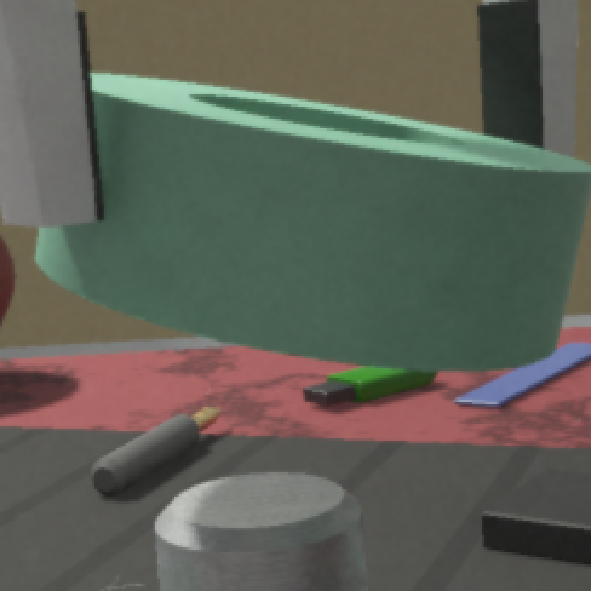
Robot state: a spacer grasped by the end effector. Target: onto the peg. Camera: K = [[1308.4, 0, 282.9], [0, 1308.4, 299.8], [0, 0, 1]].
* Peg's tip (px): [257, 498]
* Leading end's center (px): [297, 293]
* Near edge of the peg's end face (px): [257, 527]
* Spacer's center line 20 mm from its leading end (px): [325, 129]
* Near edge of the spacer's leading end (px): [304, 358]
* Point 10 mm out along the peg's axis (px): [250, 412]
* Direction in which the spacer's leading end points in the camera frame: [-0.17, 0.96, 0.20]
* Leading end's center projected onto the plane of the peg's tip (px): [308, 461]

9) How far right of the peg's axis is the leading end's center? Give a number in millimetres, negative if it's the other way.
6.4

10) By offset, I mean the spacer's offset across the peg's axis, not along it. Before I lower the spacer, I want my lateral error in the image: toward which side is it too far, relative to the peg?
The right.

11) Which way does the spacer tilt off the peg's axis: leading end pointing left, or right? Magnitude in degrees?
Left, 13.7°

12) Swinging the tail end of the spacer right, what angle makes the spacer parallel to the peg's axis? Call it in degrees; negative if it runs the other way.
-13.7

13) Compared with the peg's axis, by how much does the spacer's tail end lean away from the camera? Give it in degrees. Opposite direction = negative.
-2.8

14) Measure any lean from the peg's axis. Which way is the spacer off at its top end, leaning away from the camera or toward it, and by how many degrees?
Toward the camera, 2.8°

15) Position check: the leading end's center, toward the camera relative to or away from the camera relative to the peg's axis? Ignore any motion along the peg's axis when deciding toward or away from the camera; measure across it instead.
Away
